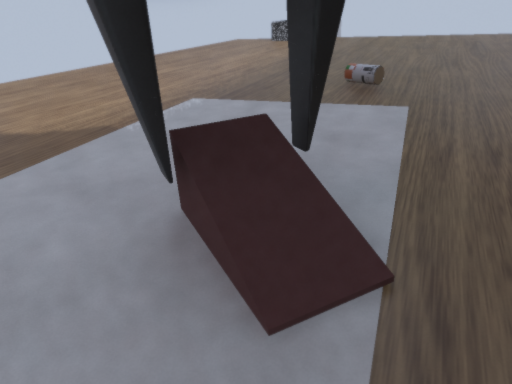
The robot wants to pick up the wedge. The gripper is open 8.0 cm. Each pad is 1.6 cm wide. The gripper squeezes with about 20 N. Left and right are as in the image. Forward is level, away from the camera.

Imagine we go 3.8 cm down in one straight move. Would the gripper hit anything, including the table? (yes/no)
yes
